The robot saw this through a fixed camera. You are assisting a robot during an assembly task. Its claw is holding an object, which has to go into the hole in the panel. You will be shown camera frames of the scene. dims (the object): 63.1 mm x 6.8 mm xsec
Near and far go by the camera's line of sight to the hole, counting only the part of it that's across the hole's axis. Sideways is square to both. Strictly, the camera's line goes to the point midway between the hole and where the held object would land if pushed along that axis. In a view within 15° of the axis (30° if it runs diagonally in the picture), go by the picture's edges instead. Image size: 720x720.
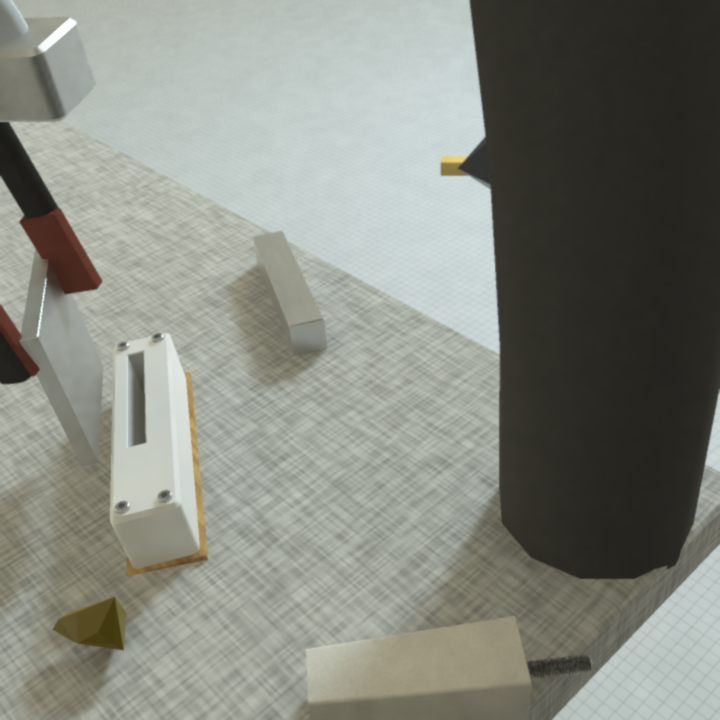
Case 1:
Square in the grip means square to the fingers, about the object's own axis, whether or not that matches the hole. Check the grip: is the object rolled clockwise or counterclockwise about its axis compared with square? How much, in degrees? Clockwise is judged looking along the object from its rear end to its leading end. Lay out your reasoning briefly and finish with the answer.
Across its leading end, its midline runs from x=85, y=415 to x=101, y=411
Square in the fingers, that would run from x=86, y=413 to x=100, y=414
So it's rolled about 23° counterclockwise
Final answer: 23 deg counterclockwise
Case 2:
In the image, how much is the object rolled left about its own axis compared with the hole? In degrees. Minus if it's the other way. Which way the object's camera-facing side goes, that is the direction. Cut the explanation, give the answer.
1
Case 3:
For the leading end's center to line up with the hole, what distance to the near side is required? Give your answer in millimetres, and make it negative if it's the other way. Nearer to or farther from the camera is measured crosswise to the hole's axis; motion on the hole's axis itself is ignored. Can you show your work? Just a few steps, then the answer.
Leading end at x=93, y=413, hole at x=136, y=395
Gap along the axis ≈ 0.7 mm
Pushed straight in, it lands at x=94, y=414
Its miss has a component of 1.3 px to the near side
Scale that way ≈ 1.38 px/mm
Offset = 1.3 / 1.38 = 0.9 mm
Final answer: -0.9
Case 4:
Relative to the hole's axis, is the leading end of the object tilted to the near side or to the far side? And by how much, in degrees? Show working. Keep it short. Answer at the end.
If it were straight, the object would be seen about 53° from end-on
It's seen about 52° from end-on
Its rear end leans 53 - 52 = 1° to the near side, so its leading end points to the far side
Final answer: 1 deg to the far side
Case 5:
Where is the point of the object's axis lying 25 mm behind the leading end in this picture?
x=73, y=370
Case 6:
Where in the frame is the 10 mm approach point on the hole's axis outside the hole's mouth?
x=128, y=378
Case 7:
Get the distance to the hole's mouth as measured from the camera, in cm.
41.4 cm
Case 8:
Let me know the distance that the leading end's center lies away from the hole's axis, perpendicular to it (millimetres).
19.3
